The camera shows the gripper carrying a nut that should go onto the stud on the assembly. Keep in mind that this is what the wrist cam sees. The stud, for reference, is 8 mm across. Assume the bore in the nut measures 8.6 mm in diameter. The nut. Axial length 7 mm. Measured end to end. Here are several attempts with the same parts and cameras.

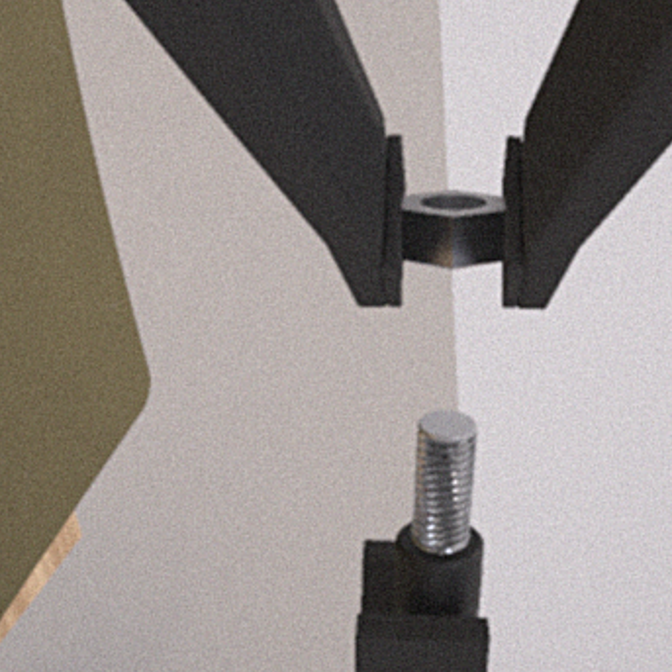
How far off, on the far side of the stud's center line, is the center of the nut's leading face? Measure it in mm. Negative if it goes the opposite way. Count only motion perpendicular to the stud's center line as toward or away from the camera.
8.2
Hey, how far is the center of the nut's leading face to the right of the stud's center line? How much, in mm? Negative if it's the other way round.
-0.7
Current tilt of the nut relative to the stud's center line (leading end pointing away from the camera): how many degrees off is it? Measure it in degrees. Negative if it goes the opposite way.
-3.5
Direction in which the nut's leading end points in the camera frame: [-0.01, 0.97, 0.24]

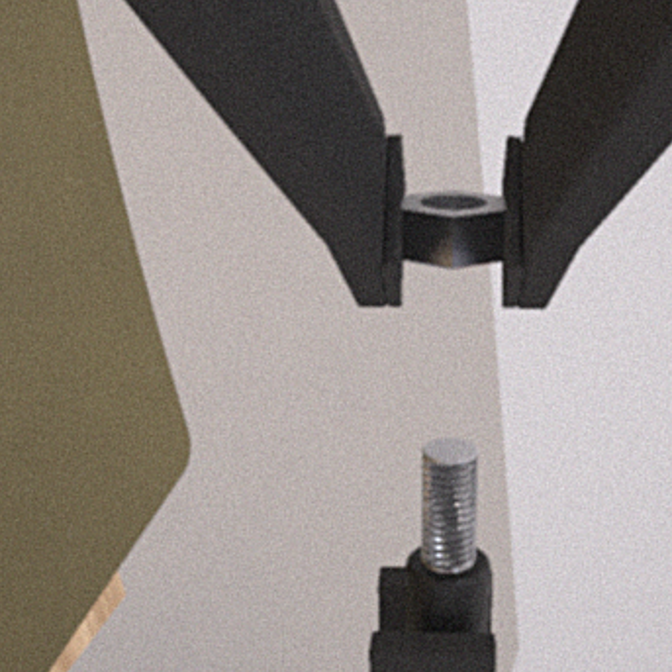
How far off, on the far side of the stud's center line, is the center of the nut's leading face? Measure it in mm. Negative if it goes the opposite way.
0.0
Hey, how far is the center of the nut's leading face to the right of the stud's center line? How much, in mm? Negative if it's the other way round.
0.0
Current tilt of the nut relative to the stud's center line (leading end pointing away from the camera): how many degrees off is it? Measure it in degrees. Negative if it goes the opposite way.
0.0
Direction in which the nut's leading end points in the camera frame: [-0.01, 0.97, 0.24]

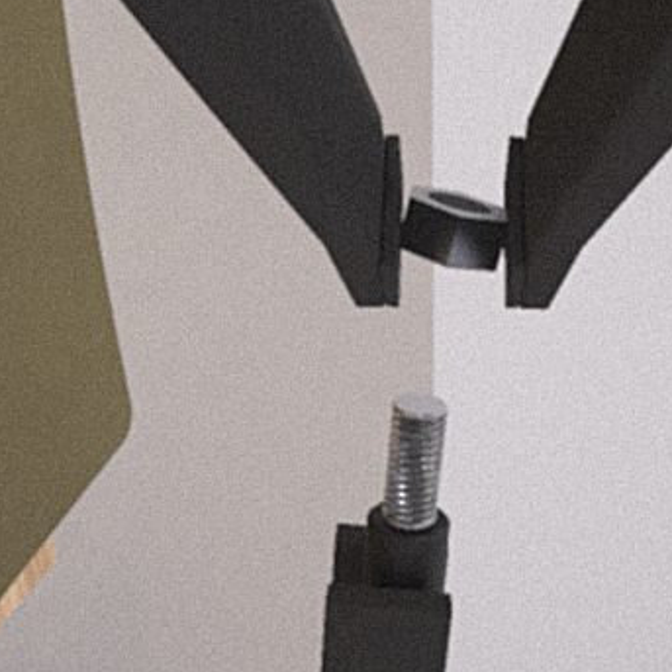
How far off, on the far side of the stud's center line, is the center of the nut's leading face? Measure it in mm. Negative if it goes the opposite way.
-3.3
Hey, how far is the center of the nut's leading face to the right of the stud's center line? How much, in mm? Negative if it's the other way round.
1.4
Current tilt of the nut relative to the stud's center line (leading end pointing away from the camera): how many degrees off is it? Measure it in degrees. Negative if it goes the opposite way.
-0.9
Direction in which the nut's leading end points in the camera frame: [-0.25, 0.94, 0.21]

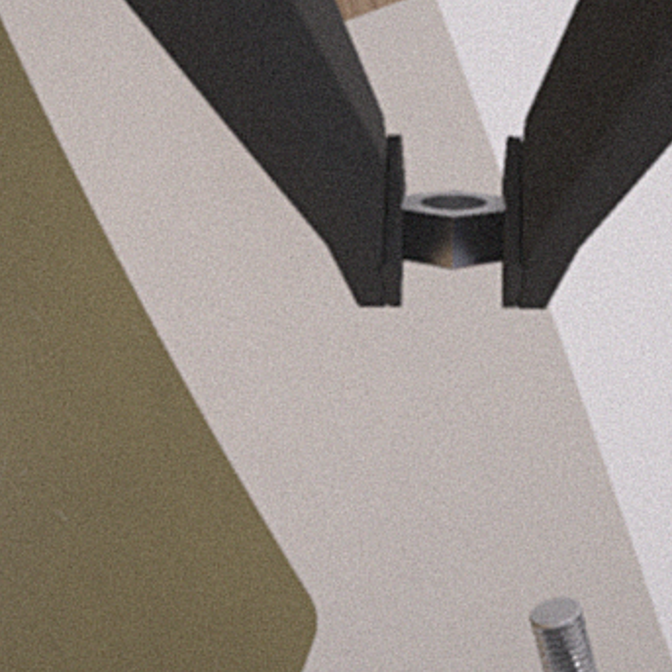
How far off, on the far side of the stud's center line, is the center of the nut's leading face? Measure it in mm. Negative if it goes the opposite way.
-1.0
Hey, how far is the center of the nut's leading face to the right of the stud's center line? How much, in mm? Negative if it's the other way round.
-1.2
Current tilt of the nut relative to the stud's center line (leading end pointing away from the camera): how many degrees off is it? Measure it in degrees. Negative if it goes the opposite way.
5.9
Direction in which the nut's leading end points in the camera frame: [-0.01, 0.97, 0.24]

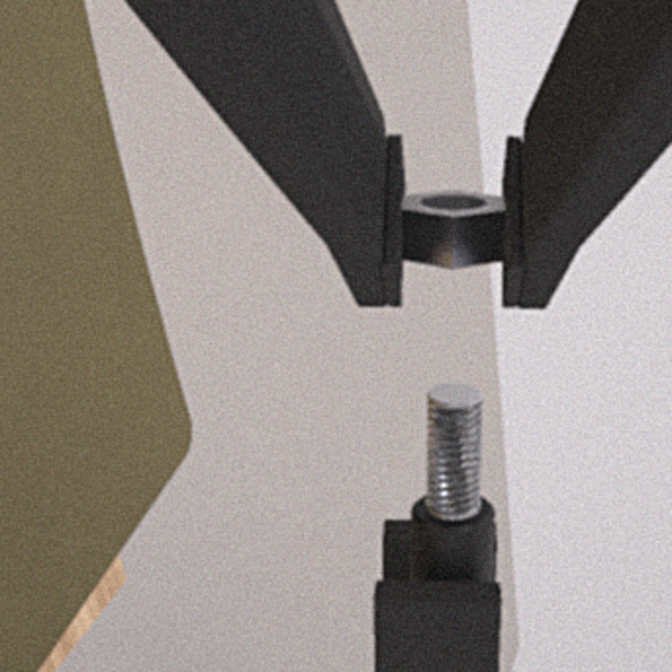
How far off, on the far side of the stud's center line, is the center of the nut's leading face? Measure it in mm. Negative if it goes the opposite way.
-3.1
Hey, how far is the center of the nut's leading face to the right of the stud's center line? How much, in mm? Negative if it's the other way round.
-0.6
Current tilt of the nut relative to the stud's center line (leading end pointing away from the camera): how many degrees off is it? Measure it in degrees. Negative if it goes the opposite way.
0.0
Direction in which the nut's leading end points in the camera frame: [-0.01, 0.97, 0.24]

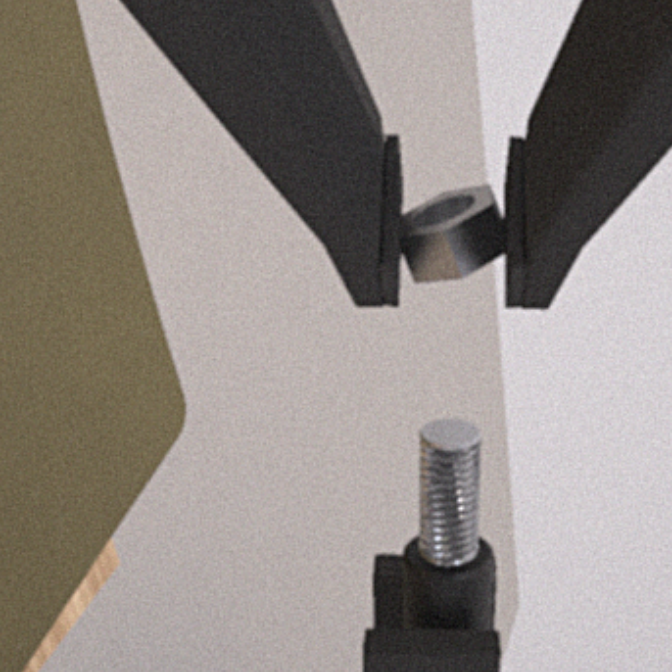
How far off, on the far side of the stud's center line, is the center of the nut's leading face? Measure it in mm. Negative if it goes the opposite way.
11.1
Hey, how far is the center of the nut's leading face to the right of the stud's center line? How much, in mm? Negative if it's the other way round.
1.2
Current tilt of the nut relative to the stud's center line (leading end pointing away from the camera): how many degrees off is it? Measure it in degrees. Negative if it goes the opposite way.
3.9
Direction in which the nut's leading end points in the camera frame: [0.36, 0.88, 0.31]

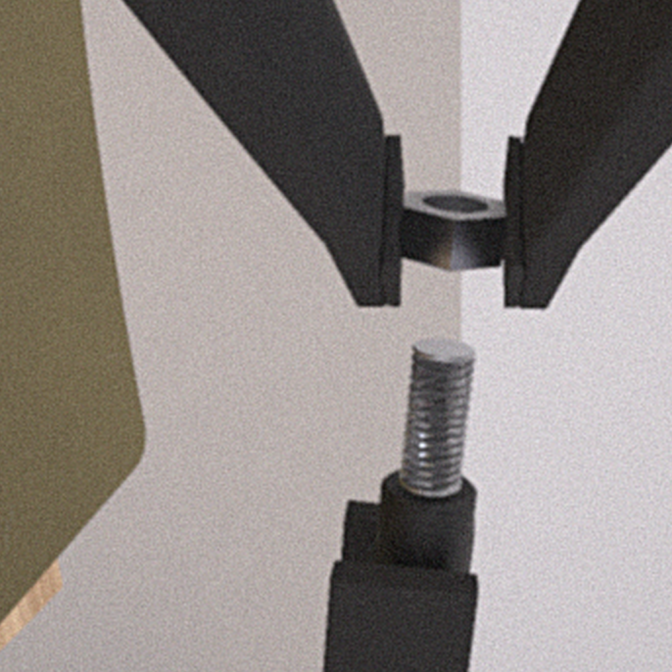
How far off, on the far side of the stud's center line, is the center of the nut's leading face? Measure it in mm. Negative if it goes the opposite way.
11.2
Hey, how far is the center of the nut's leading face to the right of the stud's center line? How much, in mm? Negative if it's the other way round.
-0.5
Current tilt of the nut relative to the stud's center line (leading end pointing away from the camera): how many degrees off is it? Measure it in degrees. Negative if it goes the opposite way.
4.8
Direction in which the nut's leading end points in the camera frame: [-0.10, 0.96, 0.26]

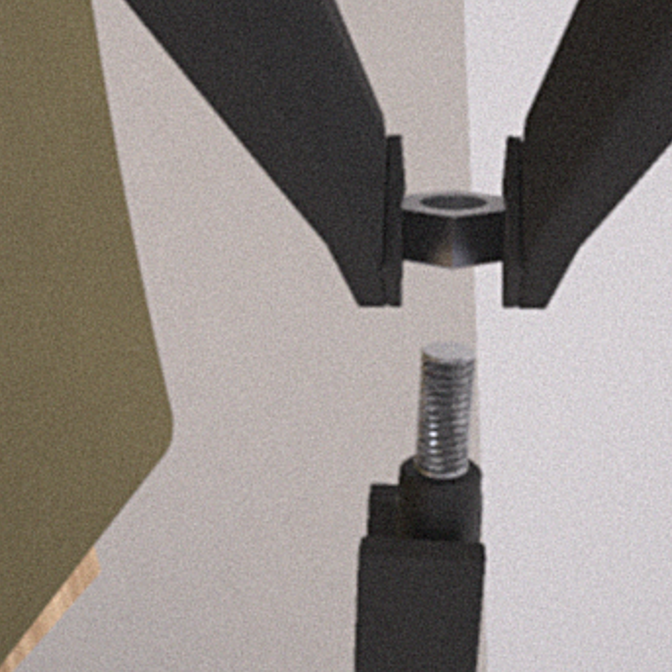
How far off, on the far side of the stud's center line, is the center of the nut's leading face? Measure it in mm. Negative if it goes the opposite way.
-7.0
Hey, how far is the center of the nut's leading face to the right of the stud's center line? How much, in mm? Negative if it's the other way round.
-0.3
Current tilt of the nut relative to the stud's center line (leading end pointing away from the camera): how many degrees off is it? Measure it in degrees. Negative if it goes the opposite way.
1.6
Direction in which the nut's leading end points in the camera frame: [-0.01, 0.97, 0.24]
